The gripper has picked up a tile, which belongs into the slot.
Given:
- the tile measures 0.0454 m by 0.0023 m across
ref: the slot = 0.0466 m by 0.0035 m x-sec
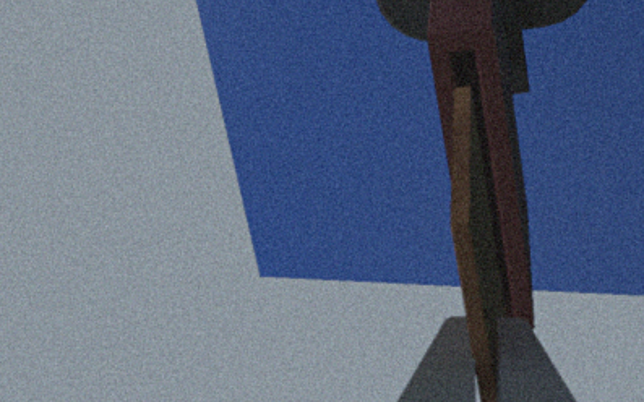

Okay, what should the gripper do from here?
It's lined up and straight, so push it straight in.

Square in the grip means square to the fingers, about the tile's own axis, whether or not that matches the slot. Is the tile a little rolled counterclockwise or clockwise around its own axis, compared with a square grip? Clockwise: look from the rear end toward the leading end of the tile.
Counterclockwise
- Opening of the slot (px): [484, 192]
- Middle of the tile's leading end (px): [484, 227]
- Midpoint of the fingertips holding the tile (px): [485, 327]
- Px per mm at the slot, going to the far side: 5.7
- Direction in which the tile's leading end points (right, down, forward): [0.00, -0.54, 0.84]
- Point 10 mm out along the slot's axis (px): [484, 222]
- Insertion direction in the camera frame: [0.01, -0.54, 0.84]
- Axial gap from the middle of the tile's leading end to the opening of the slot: 11.6 mm
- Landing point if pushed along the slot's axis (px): [484, 192]
